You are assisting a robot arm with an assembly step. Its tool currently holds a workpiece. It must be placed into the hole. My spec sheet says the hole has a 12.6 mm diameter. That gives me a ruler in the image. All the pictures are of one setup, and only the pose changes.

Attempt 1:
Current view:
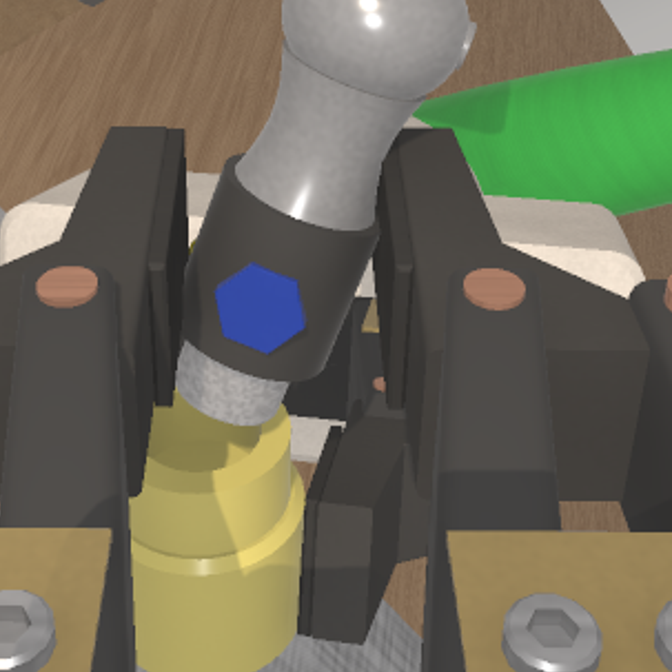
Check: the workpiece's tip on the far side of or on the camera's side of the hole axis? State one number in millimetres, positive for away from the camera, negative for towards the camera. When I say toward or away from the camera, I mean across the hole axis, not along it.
0
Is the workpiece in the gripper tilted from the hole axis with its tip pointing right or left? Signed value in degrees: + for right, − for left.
-20
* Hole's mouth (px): (199, 428)
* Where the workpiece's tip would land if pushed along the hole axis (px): (225, 428)

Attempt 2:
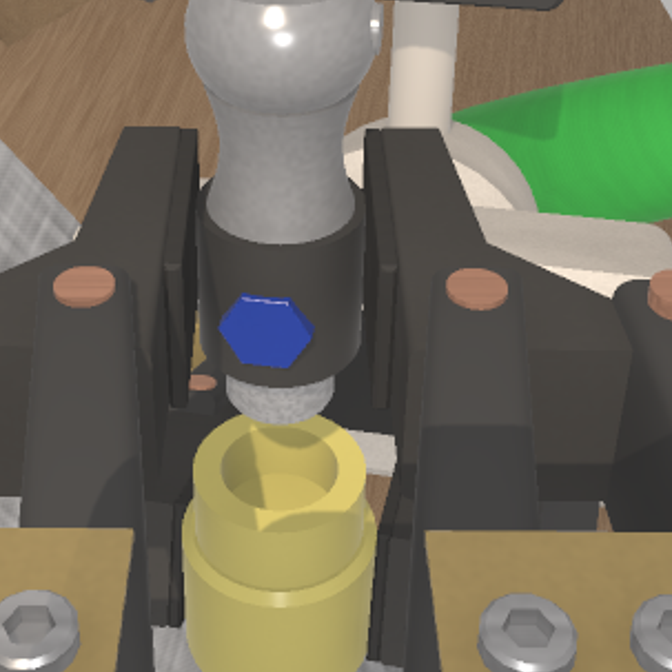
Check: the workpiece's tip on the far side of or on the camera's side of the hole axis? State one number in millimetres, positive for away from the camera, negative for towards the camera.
0
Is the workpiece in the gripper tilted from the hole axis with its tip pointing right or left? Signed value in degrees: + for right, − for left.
0
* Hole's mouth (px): (279, 467)
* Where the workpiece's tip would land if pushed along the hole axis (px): (279, 467)

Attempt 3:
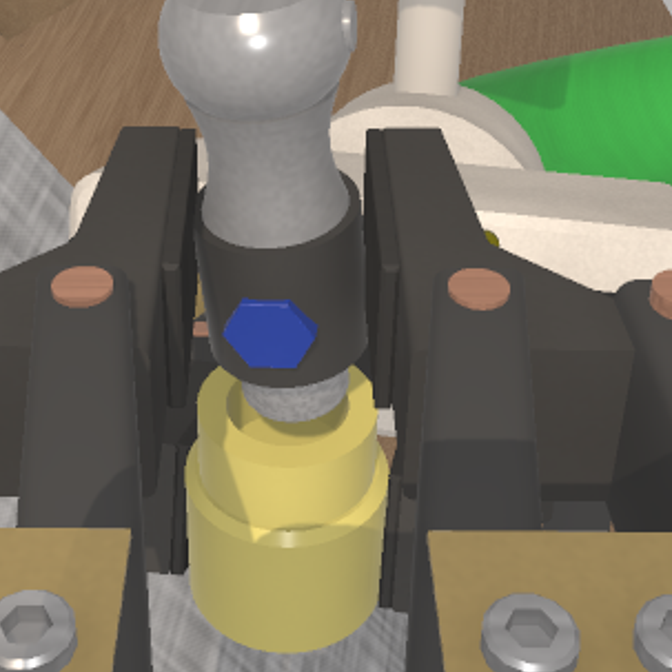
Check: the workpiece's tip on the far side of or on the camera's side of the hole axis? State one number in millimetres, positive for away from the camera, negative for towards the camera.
2
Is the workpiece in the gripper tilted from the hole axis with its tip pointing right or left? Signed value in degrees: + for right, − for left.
6
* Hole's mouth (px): (287, 402)
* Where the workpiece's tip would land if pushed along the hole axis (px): (295, 391)

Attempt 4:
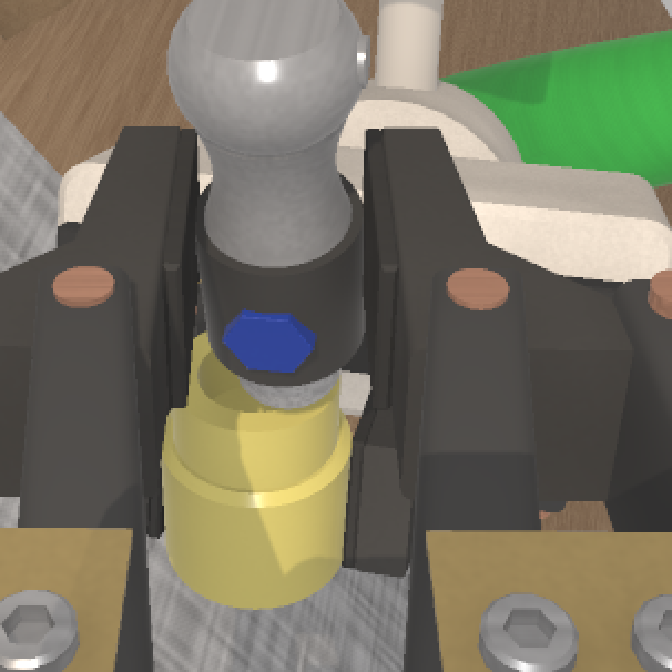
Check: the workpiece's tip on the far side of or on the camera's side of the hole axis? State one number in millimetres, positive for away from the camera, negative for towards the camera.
-3
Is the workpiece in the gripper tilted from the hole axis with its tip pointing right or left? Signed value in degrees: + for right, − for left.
3
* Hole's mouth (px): (255, 373)
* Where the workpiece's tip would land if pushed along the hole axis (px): (288, 391)

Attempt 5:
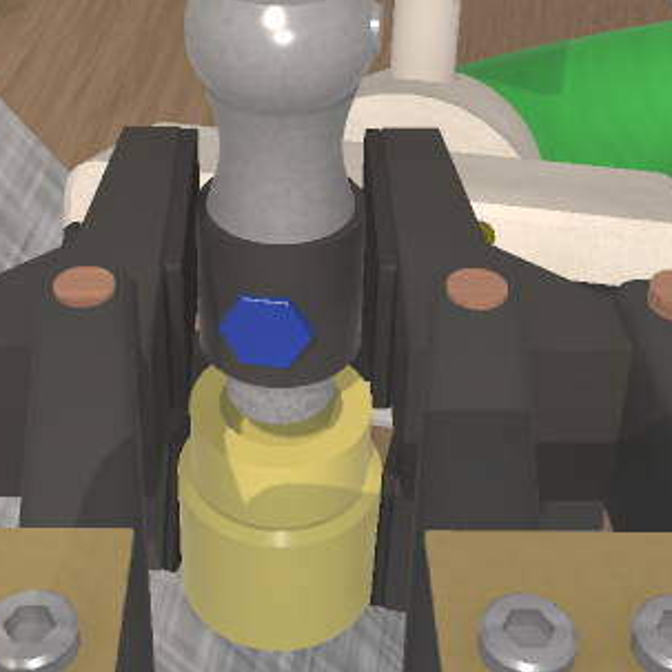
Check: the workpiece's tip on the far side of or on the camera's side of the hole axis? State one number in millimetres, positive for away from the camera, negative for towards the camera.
2
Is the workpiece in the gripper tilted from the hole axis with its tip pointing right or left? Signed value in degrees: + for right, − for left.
0
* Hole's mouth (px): (280, 402)
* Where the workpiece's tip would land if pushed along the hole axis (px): (279, 391)

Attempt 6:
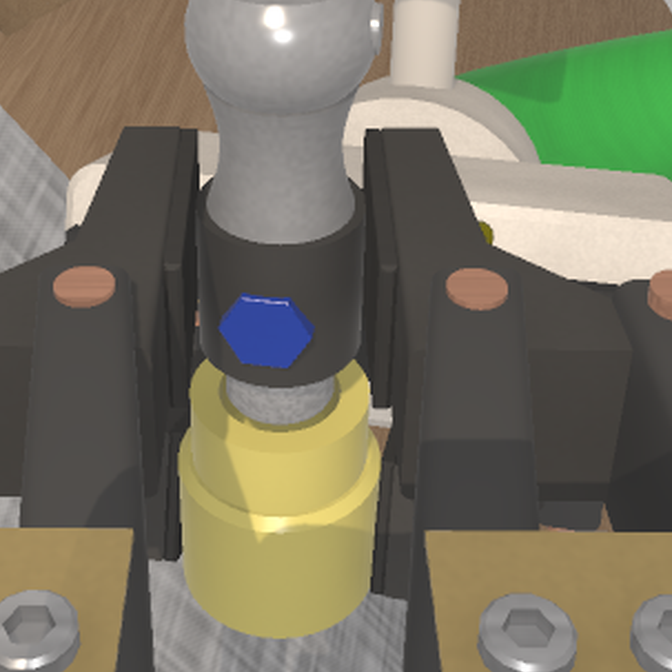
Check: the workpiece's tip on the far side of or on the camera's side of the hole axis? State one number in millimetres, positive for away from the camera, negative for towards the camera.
0
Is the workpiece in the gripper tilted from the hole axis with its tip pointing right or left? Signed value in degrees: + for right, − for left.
0
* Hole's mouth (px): (279, 389)
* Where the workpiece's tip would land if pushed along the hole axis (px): (279, 390)

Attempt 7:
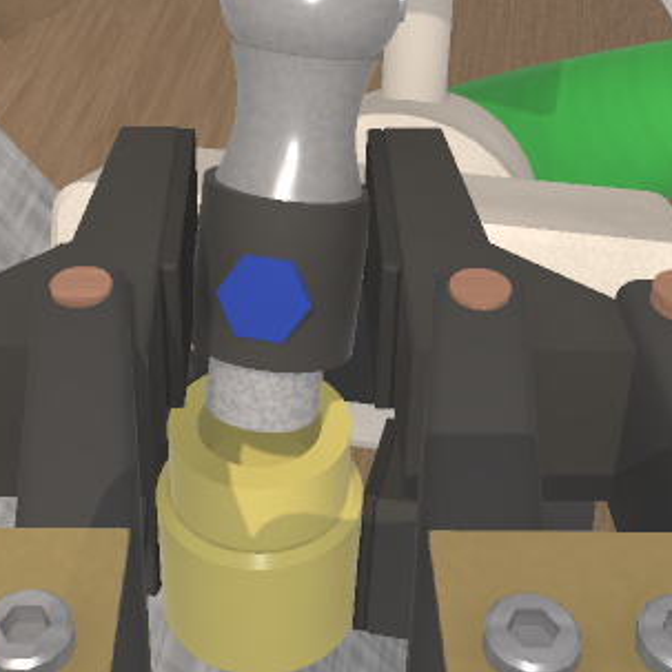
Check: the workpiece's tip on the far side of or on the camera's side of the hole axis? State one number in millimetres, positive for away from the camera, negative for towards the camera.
-3
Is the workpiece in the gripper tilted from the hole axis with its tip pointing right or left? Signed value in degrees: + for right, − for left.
-7
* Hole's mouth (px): (259, 422)
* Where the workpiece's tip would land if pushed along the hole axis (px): (261, 439)
